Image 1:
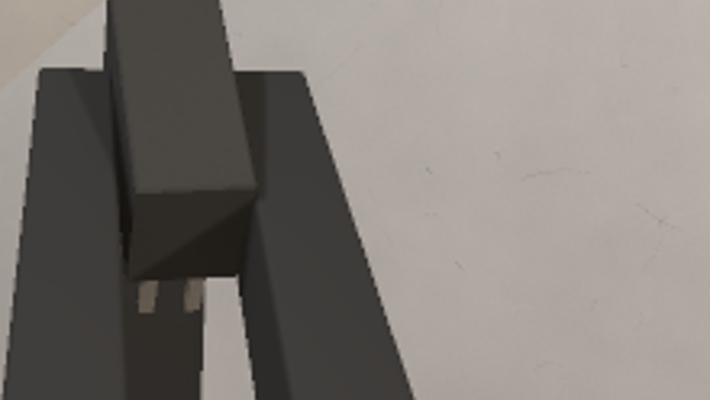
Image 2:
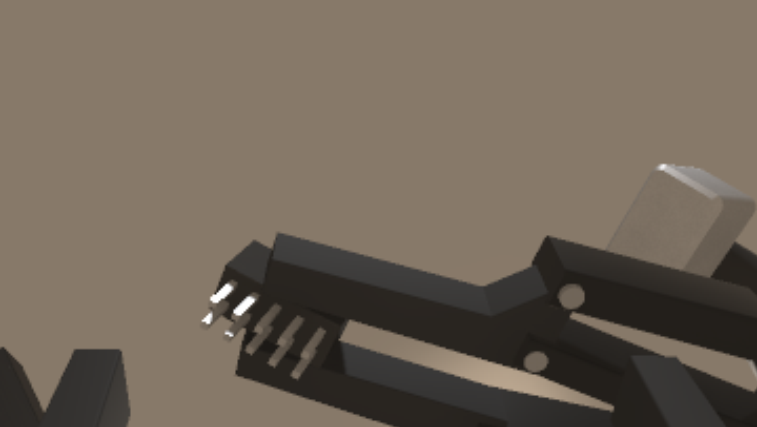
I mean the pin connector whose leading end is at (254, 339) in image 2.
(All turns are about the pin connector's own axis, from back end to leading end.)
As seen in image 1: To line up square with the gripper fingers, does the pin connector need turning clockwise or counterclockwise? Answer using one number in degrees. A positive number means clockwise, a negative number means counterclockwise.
5
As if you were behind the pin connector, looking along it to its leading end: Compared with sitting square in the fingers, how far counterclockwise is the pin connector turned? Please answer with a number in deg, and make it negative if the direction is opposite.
5
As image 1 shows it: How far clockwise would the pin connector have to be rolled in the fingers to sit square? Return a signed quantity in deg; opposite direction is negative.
5
